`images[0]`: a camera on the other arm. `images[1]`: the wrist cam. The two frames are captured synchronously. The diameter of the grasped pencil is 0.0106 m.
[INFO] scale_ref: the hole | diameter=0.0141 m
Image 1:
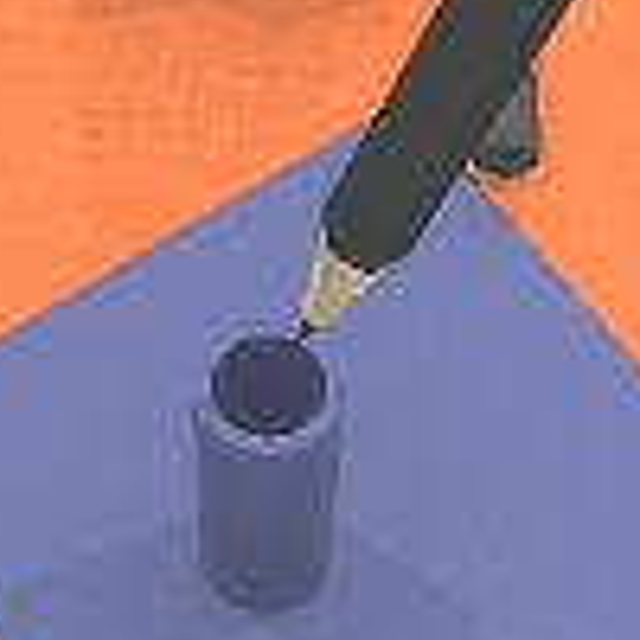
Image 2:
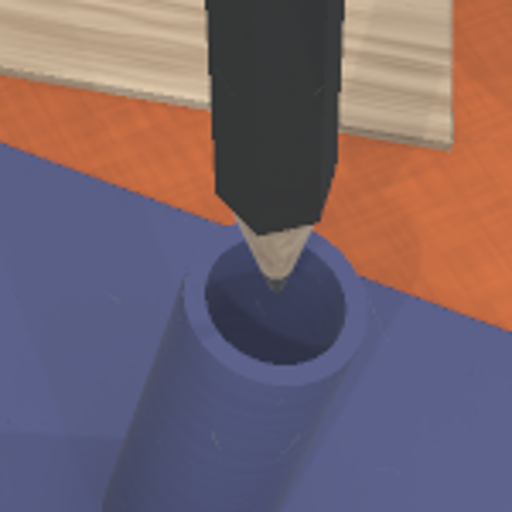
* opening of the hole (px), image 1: (268, 385)
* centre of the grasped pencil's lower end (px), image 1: (300, 338)
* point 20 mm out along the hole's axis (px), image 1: (269, 298)
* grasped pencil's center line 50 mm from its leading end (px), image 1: (447, 97)
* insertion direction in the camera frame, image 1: [-0.02, 0.47, 0.88]
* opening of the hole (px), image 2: (275, 300)
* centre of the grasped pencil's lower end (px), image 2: (276, 287)
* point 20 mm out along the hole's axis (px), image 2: (324, 186)
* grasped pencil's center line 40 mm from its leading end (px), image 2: (276, 93)
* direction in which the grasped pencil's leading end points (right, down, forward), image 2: [-0.01, 0.57, 0.82]
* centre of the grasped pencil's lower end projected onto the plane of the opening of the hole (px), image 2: (257, 331)
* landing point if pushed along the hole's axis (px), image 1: (299, 372)
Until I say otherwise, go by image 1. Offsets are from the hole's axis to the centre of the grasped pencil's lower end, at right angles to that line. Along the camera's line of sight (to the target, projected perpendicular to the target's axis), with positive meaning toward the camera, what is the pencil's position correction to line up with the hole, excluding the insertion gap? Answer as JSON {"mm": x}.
{"mm": 2}
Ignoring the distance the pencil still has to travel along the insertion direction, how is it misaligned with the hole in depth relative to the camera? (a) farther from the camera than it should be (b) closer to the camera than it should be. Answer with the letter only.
a
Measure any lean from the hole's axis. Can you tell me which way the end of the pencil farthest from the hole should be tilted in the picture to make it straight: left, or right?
Left
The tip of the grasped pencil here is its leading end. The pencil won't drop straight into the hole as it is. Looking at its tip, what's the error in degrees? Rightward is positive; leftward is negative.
-16°
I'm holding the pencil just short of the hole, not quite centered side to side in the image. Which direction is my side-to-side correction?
Leftward.
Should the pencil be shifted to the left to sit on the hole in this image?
Yes
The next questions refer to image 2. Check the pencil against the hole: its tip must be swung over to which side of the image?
Left
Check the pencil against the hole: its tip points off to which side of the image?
Right
